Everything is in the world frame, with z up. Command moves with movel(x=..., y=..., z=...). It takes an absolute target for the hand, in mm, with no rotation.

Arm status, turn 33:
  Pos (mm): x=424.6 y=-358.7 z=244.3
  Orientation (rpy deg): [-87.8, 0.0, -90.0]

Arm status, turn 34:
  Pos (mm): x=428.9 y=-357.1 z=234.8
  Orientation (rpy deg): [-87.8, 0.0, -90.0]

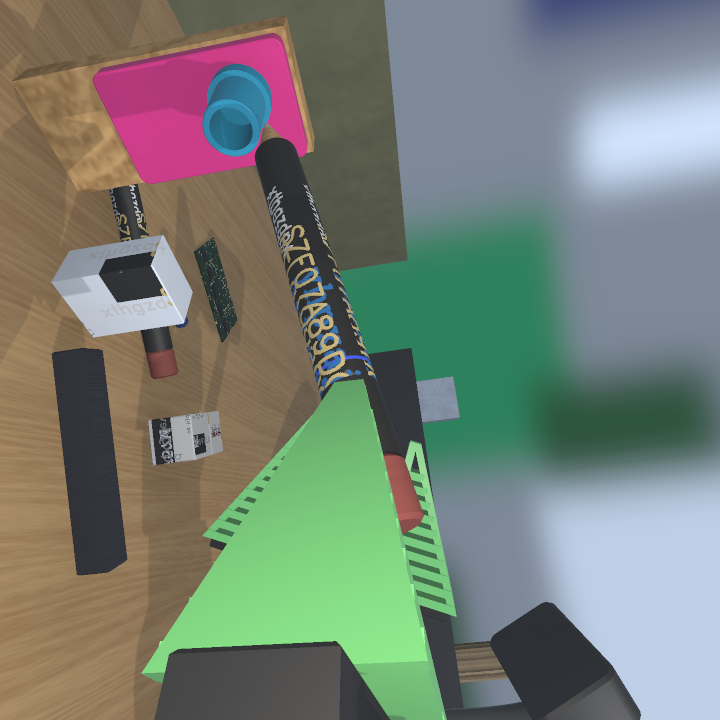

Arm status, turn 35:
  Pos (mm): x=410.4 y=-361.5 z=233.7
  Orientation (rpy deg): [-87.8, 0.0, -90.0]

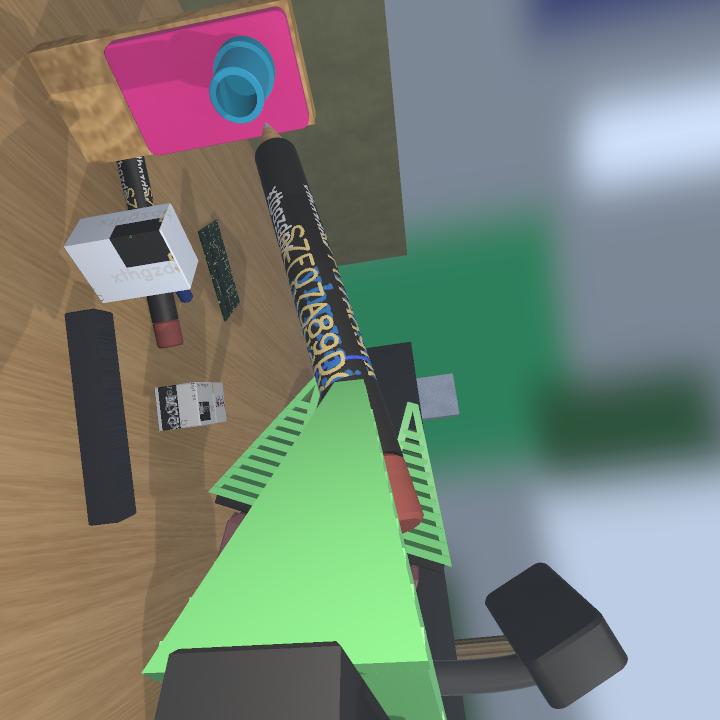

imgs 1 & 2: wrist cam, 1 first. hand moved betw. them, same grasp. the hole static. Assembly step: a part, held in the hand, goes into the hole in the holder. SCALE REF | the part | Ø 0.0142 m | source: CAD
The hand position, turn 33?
x=424.6 y=-358.7 z=244.3
